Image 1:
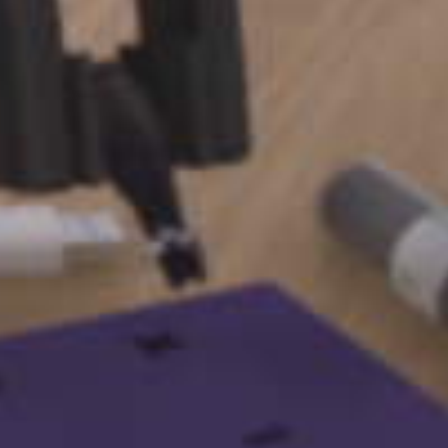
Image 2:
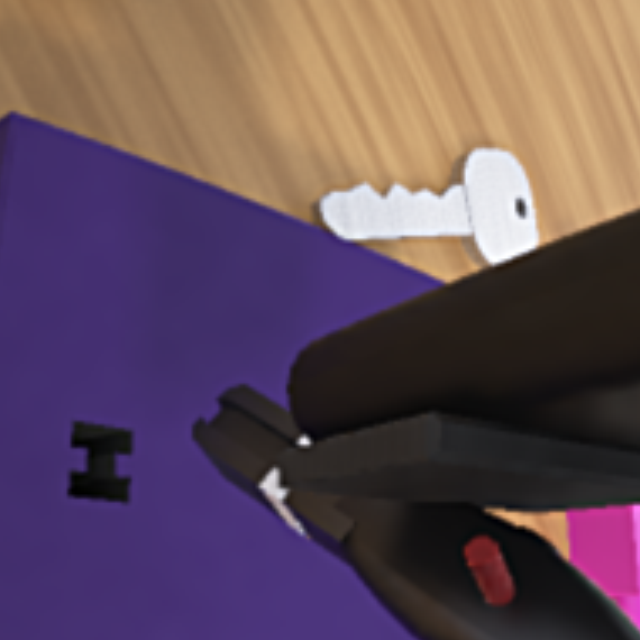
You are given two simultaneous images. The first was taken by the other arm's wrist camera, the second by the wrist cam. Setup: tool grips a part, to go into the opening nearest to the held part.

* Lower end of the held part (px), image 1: [190, 277]
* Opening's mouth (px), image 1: [160, 343]
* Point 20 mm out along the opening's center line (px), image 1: [169, 223]
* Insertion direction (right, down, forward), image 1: [-0.06, 0.89, 0.46]
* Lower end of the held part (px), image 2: [218, 421]
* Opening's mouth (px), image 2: [101, 462]
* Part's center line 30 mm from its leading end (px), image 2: [515, 618]
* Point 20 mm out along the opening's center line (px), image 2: [260, 440]
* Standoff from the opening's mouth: 12 mm
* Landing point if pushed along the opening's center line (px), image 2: [129, 436]
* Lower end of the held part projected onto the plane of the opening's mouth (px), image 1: [184, 348]
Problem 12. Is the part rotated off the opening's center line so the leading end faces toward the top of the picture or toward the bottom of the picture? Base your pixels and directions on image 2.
Up
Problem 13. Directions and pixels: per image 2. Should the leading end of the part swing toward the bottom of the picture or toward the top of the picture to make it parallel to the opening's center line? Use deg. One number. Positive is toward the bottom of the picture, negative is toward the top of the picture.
+30.2
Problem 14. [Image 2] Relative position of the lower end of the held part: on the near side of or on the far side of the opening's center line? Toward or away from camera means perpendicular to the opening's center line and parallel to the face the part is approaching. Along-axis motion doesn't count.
Far side
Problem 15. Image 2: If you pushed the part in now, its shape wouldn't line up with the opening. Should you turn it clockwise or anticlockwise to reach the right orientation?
Turn it anticlockwise.
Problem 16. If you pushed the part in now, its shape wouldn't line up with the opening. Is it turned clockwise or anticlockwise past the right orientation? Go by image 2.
It's turned clockwise past it.
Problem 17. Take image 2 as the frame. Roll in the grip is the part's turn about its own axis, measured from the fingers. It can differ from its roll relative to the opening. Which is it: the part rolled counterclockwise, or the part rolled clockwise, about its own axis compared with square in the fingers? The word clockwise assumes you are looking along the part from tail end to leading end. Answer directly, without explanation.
Clockwise
